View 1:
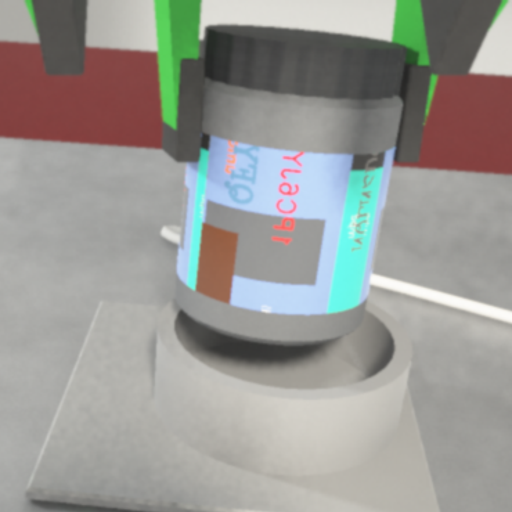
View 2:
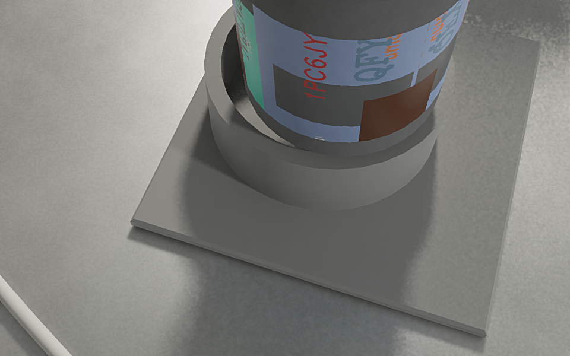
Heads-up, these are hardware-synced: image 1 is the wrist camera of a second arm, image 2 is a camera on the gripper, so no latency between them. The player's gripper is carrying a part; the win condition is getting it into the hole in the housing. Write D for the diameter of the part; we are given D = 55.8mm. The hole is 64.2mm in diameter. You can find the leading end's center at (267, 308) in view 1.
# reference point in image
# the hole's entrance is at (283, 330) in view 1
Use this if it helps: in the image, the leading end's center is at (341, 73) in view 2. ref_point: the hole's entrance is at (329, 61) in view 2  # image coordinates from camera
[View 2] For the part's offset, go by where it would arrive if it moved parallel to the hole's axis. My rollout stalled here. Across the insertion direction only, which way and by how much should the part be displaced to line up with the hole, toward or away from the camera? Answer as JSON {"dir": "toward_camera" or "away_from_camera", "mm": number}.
{"dir": "away_from_camera", "mm": 7}

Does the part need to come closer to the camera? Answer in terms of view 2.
No.

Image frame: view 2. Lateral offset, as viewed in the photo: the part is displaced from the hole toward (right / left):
Right

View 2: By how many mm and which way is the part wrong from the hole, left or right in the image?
4 mm right

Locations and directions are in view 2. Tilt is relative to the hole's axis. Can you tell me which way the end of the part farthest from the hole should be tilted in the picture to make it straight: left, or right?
Right

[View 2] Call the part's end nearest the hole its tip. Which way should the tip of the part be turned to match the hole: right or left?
Left

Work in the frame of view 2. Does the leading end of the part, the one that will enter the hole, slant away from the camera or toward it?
away
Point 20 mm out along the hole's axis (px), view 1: (291, 268)
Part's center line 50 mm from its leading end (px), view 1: (290, 140)
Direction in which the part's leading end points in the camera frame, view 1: [-0.09, 0.92, 0.38]
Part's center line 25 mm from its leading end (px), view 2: (346, 16)
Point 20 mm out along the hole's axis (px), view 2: (335, 13)
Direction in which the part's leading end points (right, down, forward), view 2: [0.03, 0.43, 0.90]
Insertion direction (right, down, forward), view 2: [-0.02, 0.50, 0.87]
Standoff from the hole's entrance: 4 mm
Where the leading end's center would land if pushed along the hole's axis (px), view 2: (340, 81)
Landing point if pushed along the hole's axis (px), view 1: (266, 320)
